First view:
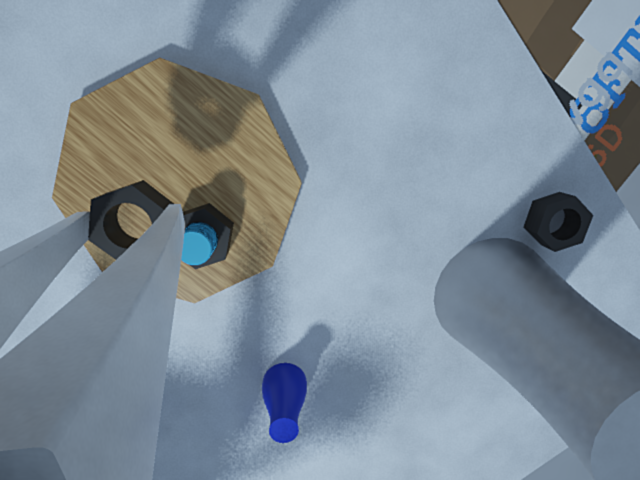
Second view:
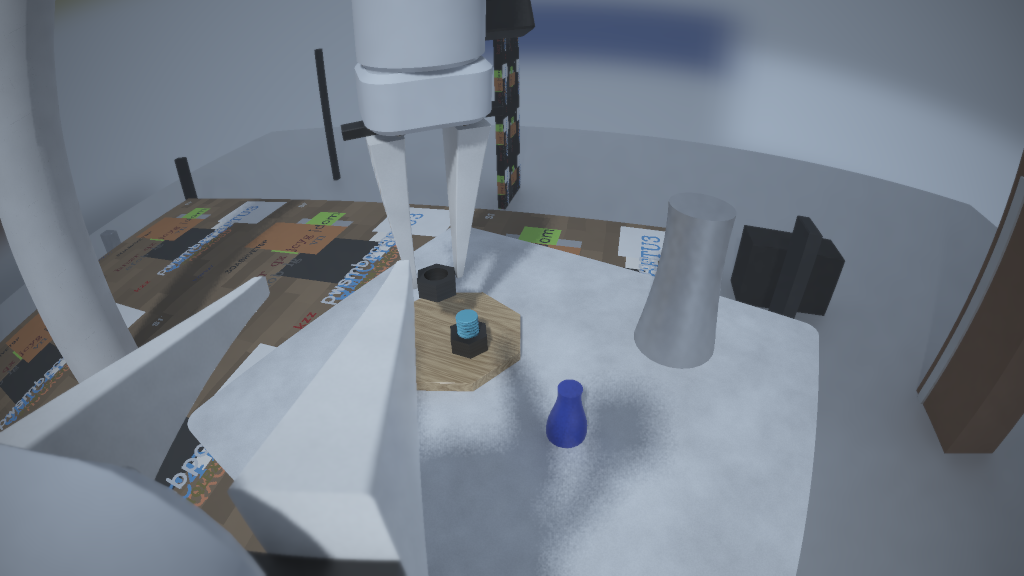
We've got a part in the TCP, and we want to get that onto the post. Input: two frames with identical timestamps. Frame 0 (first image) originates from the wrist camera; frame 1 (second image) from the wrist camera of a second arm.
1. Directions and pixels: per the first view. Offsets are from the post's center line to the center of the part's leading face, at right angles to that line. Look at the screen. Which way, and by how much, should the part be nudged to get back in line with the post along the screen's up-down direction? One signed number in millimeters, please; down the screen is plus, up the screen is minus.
+16.8 mm
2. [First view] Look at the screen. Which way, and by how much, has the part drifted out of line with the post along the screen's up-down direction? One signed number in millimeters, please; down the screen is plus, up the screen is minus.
-16.8 mm
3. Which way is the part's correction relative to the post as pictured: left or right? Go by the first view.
Right
